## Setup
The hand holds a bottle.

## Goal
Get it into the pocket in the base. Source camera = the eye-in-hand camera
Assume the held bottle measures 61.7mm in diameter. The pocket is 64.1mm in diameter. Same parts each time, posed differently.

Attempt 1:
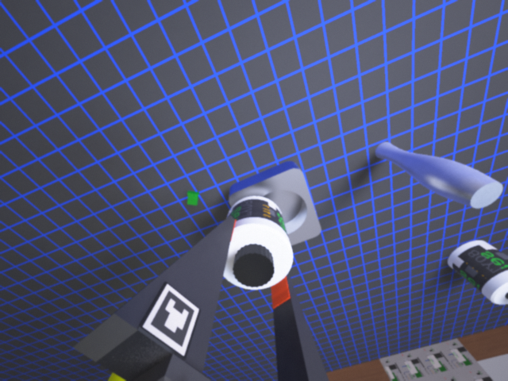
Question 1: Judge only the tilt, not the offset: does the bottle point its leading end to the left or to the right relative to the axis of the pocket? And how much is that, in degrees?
3° right
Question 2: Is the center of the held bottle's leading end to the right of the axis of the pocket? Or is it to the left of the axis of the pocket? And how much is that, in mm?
28.9 mm left
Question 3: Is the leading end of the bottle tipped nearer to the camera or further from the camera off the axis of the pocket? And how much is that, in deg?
12° further
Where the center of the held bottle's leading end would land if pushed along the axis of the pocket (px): [254, 218]
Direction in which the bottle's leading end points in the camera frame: [0.02, -0.31, 0.95]

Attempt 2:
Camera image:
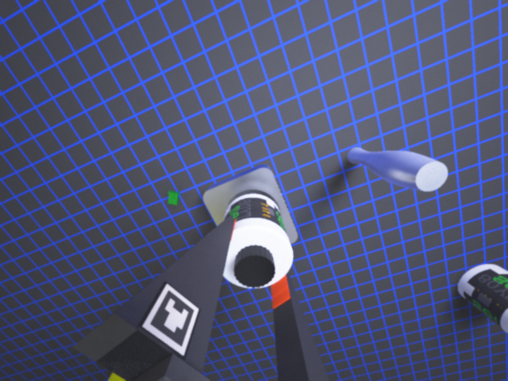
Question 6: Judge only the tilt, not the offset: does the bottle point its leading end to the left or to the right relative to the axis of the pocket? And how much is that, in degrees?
3° left
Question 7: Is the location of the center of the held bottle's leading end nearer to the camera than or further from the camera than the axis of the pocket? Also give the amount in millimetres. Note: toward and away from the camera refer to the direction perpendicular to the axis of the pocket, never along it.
1.0 mm nearer
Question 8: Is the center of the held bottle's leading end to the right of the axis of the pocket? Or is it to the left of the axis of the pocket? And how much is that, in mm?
0.1 mm left
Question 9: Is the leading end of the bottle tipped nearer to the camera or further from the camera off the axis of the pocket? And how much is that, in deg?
3° nearer
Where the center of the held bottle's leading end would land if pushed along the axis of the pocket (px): [252, 215]
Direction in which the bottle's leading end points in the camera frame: [-0.03, -0.36, 0.93]

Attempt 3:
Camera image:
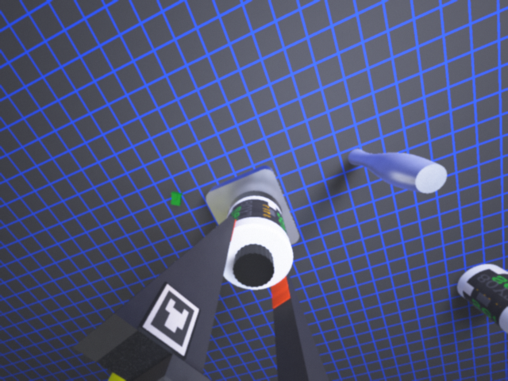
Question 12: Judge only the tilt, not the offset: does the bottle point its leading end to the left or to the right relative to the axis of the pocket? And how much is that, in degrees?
0°
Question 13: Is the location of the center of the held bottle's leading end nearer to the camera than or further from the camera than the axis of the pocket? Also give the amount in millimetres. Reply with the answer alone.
0.0 mm
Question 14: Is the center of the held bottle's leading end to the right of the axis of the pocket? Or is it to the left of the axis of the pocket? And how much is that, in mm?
0.0 mm
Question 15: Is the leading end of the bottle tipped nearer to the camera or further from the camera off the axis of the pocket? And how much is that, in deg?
0°
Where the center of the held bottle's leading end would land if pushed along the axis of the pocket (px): [255, 216]
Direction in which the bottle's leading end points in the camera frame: [0.02, -0.31, 0.95]

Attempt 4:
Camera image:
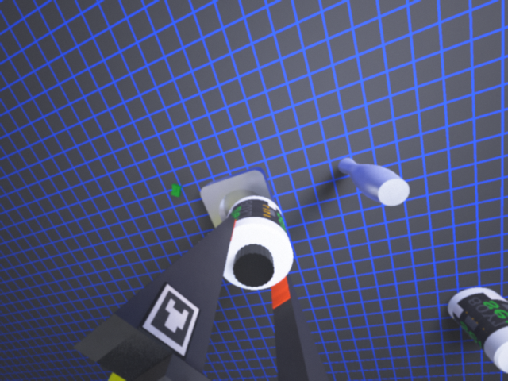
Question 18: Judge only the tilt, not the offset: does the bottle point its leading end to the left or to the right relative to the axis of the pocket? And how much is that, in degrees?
6° left
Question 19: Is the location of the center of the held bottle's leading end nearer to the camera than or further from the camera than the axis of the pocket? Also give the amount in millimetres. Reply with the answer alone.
8.8 mm nearer
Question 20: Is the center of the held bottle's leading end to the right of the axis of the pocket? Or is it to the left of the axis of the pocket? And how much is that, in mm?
15.6 mm right
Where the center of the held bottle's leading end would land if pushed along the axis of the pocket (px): [257, 211]
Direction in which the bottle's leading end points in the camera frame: [0.02, -0.31, 0.95]

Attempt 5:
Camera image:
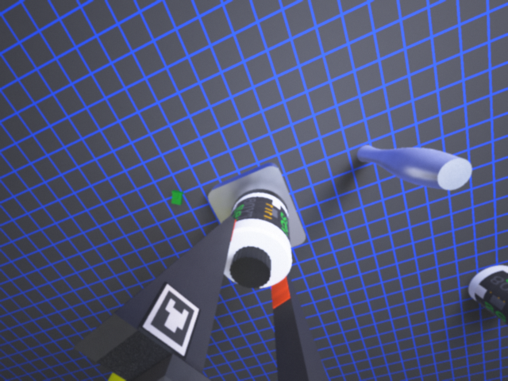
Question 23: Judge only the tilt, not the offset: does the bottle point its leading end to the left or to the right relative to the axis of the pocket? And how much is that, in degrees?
6° right
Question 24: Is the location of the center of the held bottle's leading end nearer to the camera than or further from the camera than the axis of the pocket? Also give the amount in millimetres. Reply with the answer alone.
0.1 mm further
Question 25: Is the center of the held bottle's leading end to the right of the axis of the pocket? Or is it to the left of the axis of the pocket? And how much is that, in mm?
0.3 mm right
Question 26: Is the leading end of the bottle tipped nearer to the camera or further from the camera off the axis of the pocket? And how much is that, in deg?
5° nearer
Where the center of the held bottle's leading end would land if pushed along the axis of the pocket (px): [259, 216]
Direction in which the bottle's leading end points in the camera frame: [0.12, -0.39, 0.91]

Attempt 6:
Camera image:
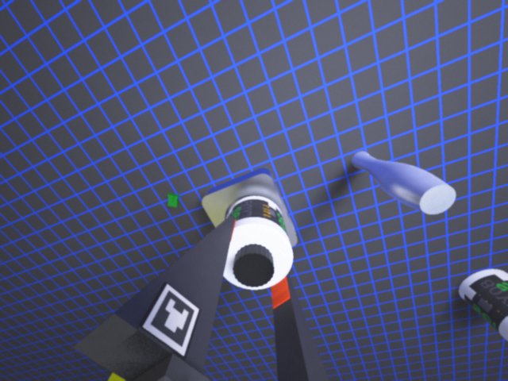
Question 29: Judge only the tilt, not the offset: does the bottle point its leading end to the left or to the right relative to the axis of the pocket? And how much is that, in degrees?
1° left
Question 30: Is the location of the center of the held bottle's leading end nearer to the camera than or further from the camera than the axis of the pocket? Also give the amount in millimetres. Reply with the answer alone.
3.2 mm nearer
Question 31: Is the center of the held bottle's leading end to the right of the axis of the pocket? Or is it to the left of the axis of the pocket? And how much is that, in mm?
3.1 mm right
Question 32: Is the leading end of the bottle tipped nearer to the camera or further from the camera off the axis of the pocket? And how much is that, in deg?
5° further
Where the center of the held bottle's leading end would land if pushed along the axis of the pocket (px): [255, 218]
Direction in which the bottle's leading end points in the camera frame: [0.02, -0.31, 0.95]
